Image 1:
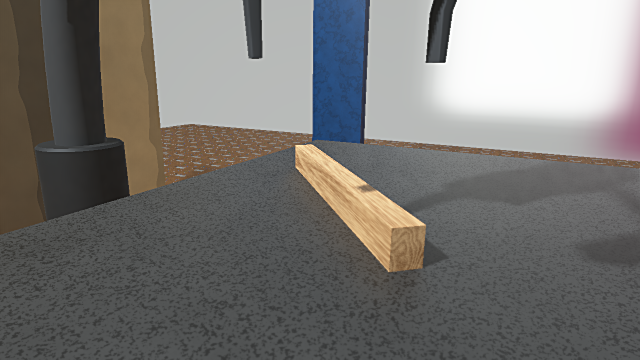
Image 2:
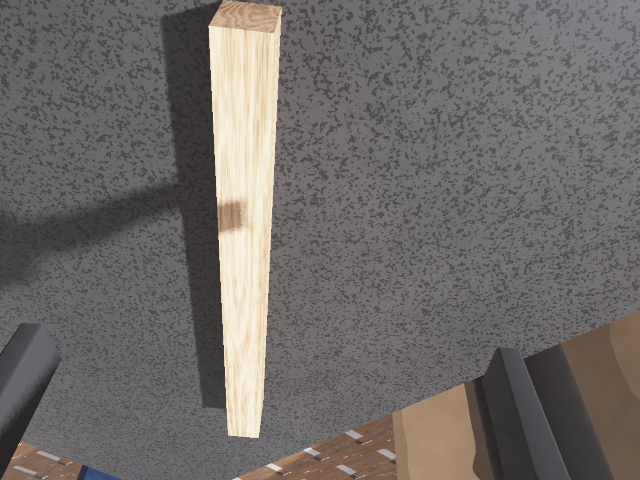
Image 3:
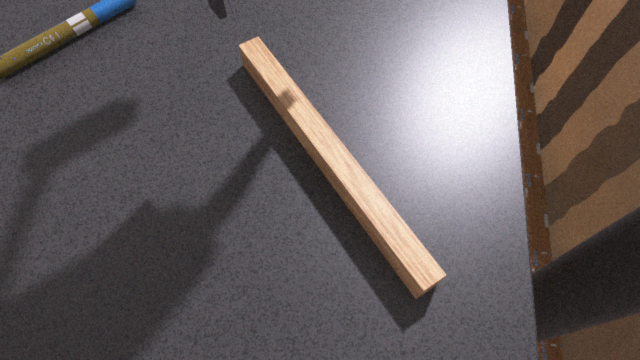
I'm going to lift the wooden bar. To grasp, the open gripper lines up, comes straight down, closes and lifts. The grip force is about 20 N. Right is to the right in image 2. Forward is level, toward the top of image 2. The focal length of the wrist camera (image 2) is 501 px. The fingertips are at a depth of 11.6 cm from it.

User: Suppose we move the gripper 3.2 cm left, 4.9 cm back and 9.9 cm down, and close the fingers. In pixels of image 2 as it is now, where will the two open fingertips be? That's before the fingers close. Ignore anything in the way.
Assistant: (117, 224) and (344, 236)

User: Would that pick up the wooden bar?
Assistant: Yes.

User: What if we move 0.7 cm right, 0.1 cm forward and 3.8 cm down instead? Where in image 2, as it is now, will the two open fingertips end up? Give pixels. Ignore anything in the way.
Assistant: (132, 232) and (484, 250)

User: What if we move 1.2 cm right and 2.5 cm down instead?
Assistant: (138, 268) and (515, 288)

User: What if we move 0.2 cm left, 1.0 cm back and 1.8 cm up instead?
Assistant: (24, 436) and (486, 460)
